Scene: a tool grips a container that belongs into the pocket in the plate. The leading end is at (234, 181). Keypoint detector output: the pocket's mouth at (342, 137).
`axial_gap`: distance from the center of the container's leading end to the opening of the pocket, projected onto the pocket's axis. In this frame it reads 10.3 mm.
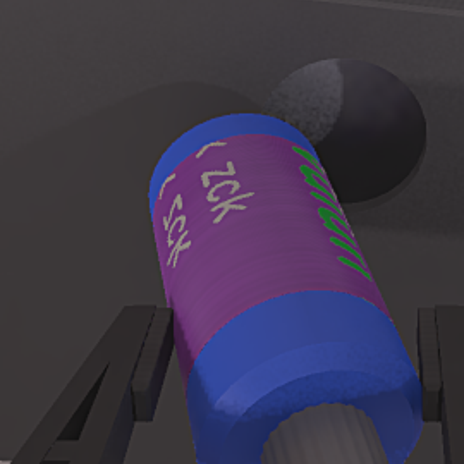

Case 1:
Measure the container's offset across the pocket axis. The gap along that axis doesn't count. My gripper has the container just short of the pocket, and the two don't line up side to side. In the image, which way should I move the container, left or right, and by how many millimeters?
Right, 15.1 mm
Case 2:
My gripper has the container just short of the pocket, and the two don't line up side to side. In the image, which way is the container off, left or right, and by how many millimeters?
Left, 15.1 mm
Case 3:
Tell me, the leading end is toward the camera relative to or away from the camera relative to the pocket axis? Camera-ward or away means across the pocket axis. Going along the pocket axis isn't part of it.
Away
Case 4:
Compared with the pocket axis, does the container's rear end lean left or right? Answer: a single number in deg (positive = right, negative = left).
17.3
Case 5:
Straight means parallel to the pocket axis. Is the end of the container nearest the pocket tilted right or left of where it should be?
left
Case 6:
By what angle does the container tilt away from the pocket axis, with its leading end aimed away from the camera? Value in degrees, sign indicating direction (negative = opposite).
-4.4
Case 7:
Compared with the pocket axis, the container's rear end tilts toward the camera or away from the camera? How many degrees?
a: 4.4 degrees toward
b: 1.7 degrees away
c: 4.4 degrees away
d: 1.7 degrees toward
c
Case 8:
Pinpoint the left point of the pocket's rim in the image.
(258, 124)
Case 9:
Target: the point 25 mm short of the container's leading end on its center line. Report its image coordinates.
(268, 287)
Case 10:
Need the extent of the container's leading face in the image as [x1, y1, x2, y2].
[161, 119, 304, 241]
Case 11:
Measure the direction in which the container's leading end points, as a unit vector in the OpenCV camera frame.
[-0.28, -0.44, 0.85]
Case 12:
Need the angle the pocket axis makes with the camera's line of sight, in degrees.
24.5 degrees
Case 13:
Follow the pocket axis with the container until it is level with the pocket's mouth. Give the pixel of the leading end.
(242, 151)
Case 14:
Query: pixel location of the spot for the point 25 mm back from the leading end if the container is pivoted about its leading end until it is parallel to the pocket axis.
(210, 271)
